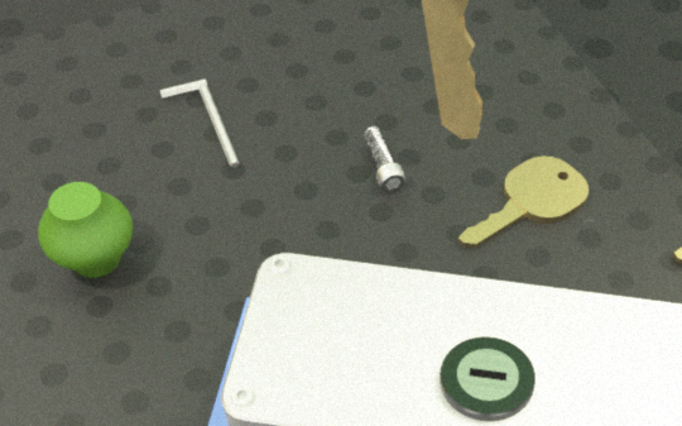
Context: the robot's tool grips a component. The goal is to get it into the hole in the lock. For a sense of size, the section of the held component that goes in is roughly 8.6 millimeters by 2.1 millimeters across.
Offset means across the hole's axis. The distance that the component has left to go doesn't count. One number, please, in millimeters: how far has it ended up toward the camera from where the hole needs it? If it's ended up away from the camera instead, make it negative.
+5.4 mm
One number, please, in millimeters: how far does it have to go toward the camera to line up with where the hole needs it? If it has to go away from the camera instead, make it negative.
-5.4 mm
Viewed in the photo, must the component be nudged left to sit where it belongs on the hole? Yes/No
No
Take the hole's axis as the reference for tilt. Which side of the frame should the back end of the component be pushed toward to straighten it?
Right
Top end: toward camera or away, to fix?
toward
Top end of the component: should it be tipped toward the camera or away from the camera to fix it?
toward
